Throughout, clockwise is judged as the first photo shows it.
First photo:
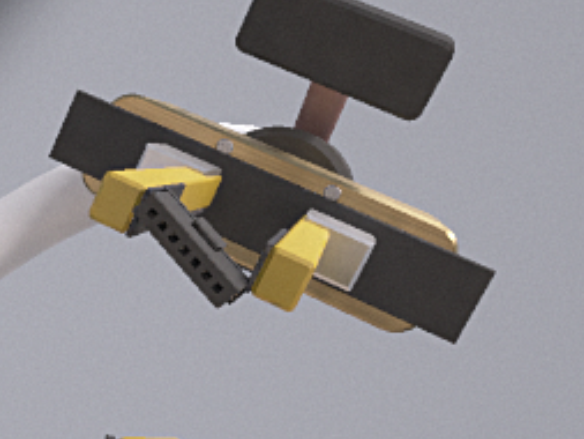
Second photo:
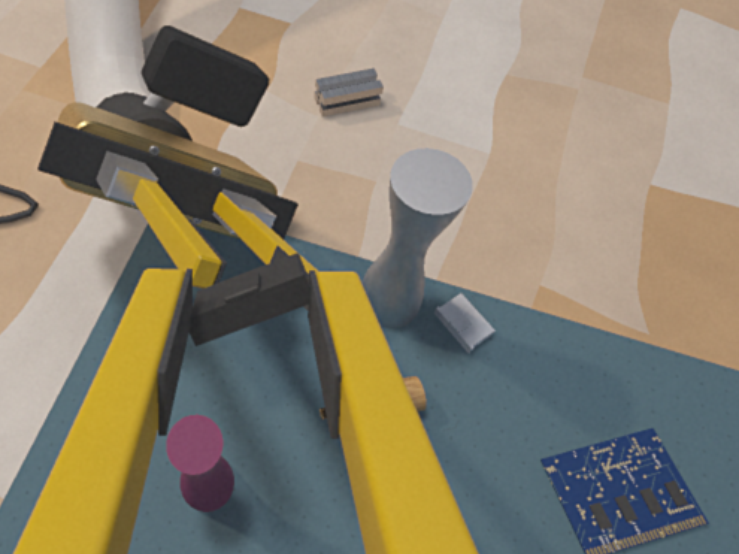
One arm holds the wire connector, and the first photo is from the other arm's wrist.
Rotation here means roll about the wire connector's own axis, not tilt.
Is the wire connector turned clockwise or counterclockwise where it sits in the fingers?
Clockwise
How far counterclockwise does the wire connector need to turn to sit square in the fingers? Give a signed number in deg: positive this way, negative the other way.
23
